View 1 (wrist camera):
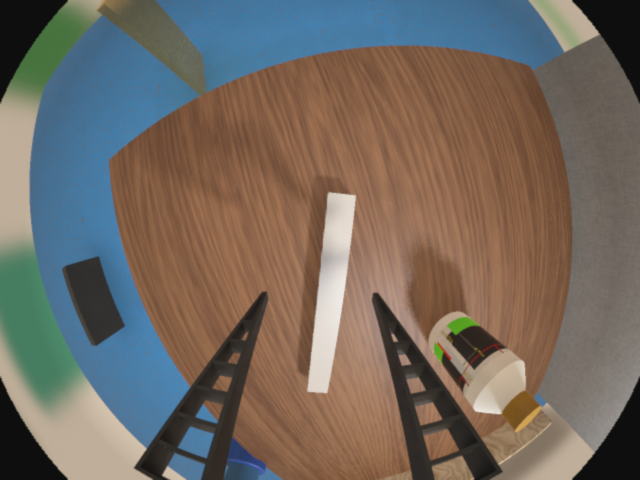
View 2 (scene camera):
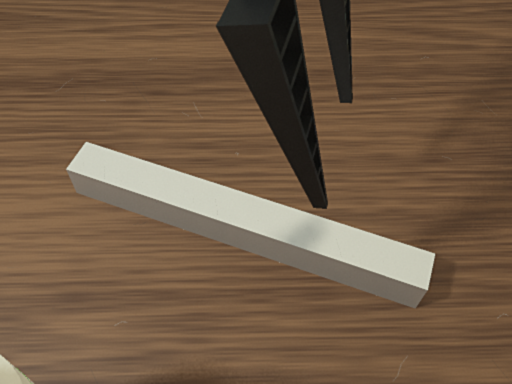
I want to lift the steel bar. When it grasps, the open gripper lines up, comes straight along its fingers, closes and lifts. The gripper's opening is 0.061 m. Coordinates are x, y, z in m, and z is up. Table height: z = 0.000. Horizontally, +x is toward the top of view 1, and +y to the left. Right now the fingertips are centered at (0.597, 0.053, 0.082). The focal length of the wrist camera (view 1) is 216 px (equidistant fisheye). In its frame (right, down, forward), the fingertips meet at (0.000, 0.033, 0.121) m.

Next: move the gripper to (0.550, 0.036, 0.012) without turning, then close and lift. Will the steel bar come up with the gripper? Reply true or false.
true
